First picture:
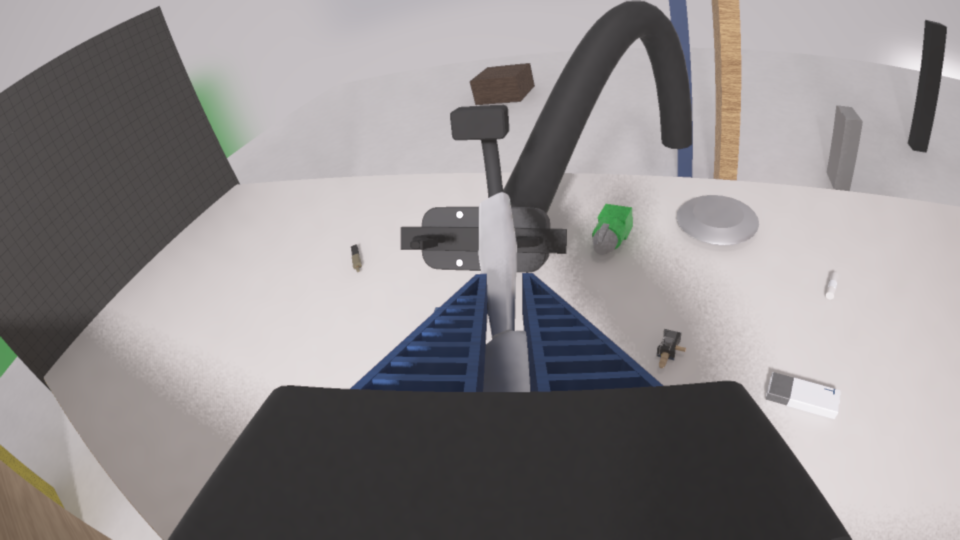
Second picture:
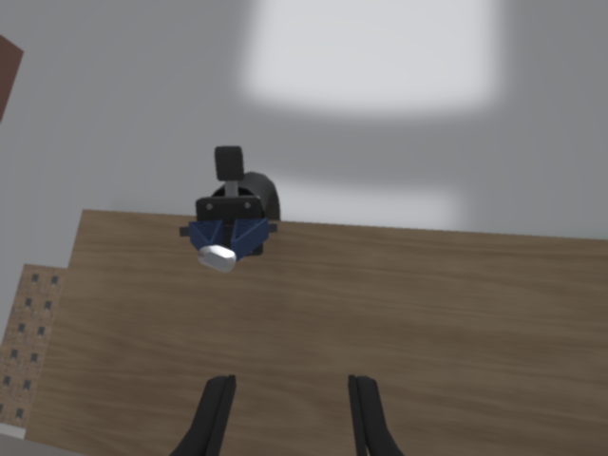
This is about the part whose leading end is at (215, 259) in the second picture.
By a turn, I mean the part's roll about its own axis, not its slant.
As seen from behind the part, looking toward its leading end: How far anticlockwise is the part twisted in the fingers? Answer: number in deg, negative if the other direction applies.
26
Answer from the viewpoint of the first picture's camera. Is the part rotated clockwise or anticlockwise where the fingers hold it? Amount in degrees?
26 degrees anticlockwise
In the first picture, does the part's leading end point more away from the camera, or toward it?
away
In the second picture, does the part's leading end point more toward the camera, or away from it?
toward
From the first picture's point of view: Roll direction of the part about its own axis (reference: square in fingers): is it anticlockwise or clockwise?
anticlockwise
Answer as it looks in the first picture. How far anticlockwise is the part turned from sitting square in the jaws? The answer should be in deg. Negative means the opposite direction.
26
